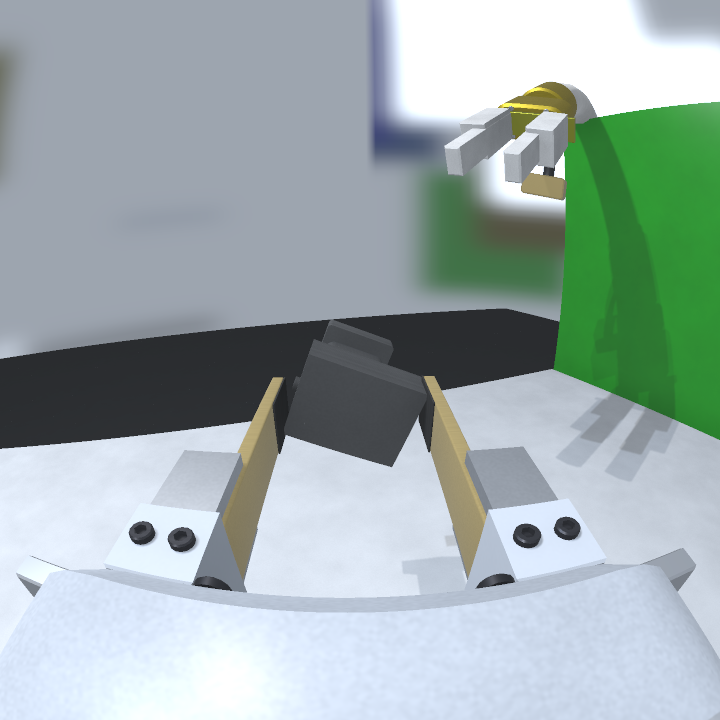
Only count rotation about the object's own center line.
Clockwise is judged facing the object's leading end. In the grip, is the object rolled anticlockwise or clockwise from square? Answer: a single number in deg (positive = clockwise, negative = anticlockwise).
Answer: -21
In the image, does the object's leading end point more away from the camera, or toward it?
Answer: away
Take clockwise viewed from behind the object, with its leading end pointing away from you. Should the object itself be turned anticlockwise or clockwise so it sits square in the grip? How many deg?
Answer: anticlockwise, 21 deg
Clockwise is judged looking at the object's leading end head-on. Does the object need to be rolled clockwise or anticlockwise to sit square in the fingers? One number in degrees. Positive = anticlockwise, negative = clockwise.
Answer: -21
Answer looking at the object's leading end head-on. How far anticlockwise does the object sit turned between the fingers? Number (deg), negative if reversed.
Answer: +21
